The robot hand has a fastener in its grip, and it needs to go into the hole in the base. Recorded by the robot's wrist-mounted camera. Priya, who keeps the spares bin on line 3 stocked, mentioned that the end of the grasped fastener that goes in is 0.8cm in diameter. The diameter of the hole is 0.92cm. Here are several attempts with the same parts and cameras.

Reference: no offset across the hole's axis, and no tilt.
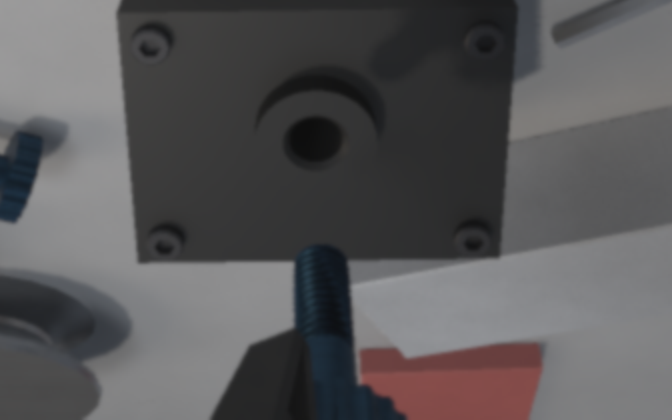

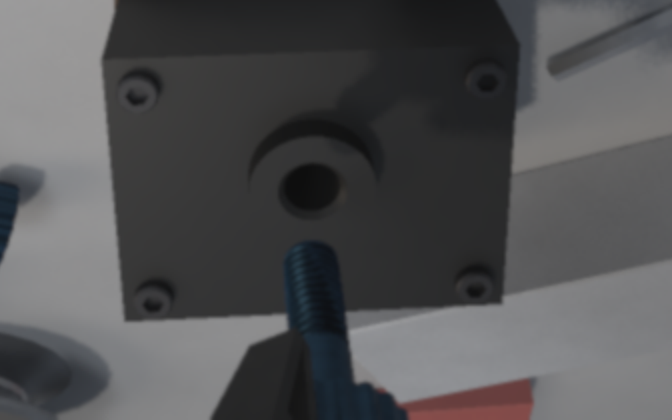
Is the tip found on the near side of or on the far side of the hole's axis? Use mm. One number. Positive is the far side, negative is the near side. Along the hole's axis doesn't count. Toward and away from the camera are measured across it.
-3

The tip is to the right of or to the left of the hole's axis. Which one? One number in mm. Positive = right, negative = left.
-1

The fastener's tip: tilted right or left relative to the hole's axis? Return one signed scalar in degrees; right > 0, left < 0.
-1

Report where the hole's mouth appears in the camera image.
[312, 191]

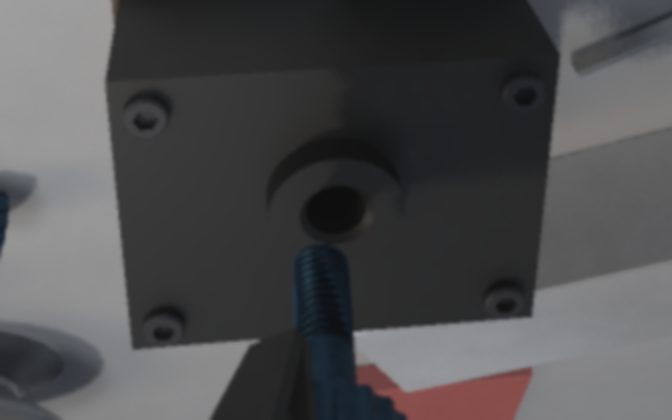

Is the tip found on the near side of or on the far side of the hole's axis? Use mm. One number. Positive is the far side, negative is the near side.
1

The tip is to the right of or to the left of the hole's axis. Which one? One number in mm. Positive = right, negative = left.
-3

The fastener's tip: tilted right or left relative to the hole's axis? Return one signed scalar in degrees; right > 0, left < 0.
4

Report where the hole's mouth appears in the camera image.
[337, 215]

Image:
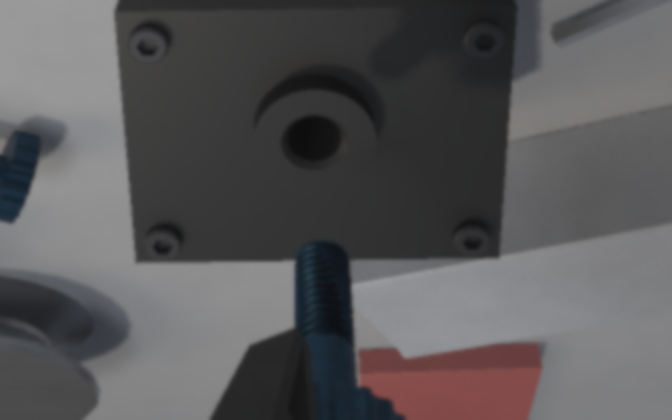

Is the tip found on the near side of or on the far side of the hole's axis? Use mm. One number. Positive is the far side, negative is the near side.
0

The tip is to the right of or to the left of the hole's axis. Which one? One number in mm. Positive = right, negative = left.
0

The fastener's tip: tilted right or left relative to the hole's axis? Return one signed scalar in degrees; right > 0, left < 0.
1

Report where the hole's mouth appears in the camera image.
[314, 142]

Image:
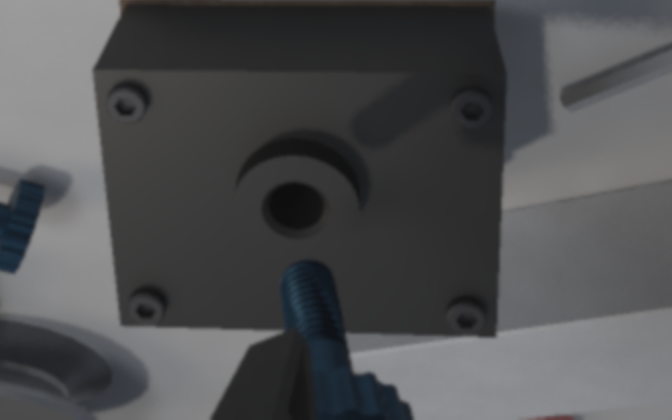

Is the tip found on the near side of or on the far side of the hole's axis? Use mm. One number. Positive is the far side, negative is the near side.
-3

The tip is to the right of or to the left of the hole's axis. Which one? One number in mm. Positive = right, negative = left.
3

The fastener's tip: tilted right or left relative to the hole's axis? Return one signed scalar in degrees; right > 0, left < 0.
-9

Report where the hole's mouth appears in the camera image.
[295, 210]

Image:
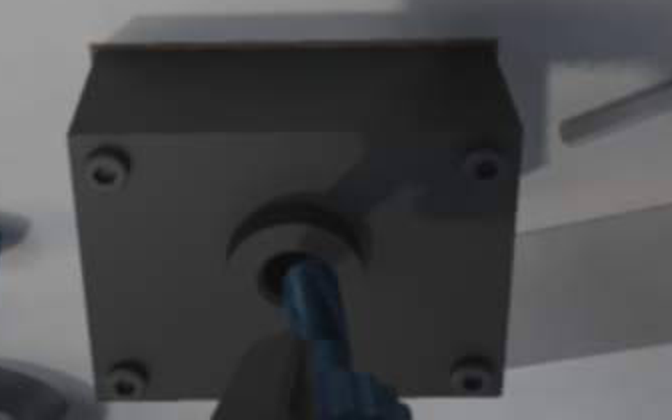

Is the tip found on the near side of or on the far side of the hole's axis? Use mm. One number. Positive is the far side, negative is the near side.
-4

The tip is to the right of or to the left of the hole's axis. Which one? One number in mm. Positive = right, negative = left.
2

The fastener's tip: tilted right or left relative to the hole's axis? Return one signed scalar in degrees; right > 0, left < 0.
-4

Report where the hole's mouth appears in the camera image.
[294, 280]

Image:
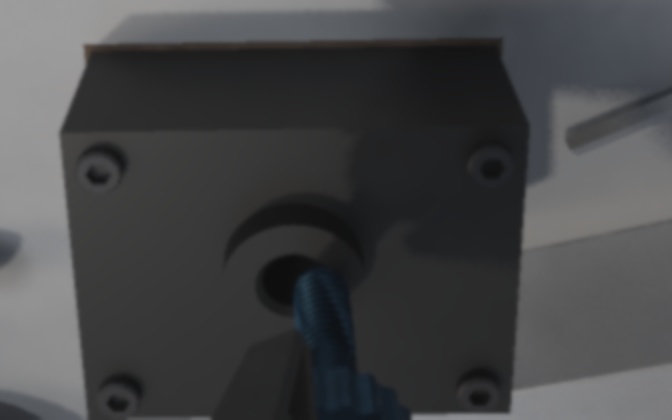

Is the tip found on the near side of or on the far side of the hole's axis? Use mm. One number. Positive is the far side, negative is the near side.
1

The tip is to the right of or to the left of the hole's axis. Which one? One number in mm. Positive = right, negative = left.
4

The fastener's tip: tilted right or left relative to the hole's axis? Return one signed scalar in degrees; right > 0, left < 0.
-1

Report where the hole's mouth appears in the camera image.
[293, 285]

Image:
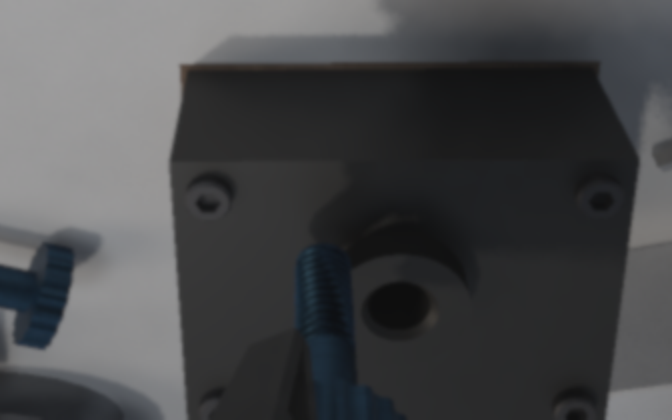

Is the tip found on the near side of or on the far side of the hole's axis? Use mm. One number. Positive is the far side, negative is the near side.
-10

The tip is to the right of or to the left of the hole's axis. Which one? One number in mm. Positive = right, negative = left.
-10

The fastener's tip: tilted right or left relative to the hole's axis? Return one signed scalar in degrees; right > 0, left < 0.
0

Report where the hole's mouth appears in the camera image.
[399, 311]
